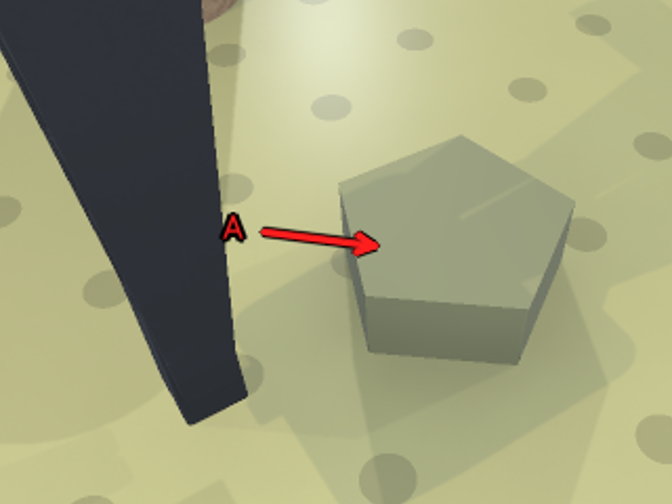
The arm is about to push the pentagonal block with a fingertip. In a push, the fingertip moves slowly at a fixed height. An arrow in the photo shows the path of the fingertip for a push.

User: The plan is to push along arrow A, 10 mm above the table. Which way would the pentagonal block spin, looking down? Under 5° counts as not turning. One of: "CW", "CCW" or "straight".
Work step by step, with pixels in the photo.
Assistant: The push goes from [264, 232] to [374, 245].
In the photo, it goes mostly right.
The center of mass is at [451, 251].
The push's line passes through the center of mass.
Pushing right, through the center of mass, slides it with almost no turn.
Answer: straight
